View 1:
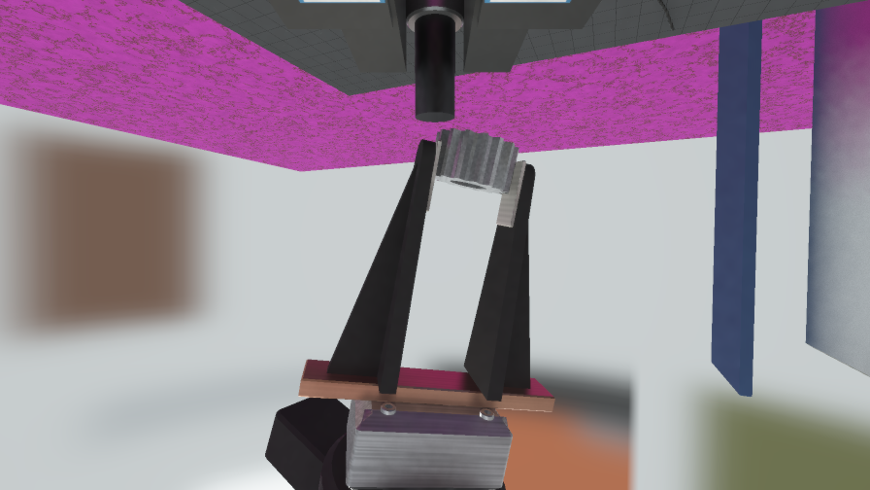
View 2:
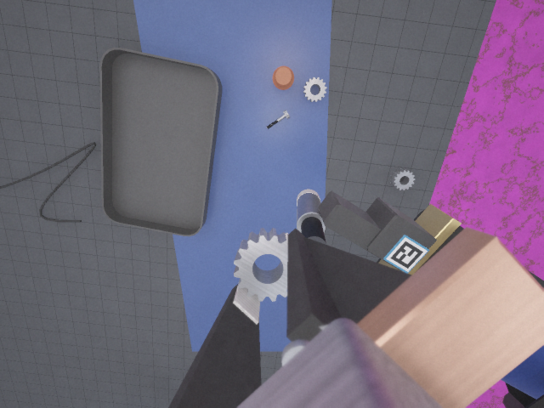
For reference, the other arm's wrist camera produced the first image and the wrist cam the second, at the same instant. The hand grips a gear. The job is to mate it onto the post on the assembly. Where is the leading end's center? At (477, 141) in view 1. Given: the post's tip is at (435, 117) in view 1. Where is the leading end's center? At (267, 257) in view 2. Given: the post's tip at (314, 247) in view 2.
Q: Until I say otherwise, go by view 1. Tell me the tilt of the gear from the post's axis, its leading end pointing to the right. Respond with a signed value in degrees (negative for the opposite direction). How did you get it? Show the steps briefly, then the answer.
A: Leading end at (477, 141)
10 mm back along its center line: (471, 169)
If it were straight, that would be at (477, 170)
The difference has a component of 6.2 px to the left
At about 2.85 px/mm, that's 6.2 / 2.85 = 2.2 mm
Its back end leans asin(2.2 / 10) = 13° that way, so its leading end points to the right
Answer: 13

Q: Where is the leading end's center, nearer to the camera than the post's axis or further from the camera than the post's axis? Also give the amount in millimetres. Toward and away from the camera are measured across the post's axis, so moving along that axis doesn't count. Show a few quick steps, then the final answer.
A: View 1: leading end at (477, 141), post at (435, 117)
View 2: leading end at (267, 257), post at (314, 247)
Let g be the gap along the axis, d the offset away from view 1's camera, and s the offset to the right in view 1
s ≈ 14.0 mm
In view 1 it looks 8.0 mm out along the axis: 0.97 g + 0.24 d - 0.01 s = 8.0
In view 2 it looks -22.6 mm across the axis (right is positive): -0.8 d - 0.61 s = -22.6
Solving: g = 4.0 mm, d = 17.6 mm
Answer: 17.6 mm further

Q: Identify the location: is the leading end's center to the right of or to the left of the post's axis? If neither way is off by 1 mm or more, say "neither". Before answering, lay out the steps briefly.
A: Leading end at (477, 141), post at (435, 117)
Gap along the axis ≈ 4.1 mm
Pushed straight on, it lands at (478, 129)
Its miss has a component of 42.9 px to the right
Scale that way ≈ 3.06 px/mm
Offset = 42.9 / 3.06 = 14.0 mm
Answer: right

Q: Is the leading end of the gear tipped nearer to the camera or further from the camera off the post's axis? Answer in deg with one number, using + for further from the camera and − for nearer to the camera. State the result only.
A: 1
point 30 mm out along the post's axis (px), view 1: (435, 216)
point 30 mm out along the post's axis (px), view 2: (318, 284)
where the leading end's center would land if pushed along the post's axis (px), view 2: (268, 253)

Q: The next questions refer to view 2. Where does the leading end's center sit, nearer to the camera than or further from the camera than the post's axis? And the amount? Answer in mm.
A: 4.6 mm further
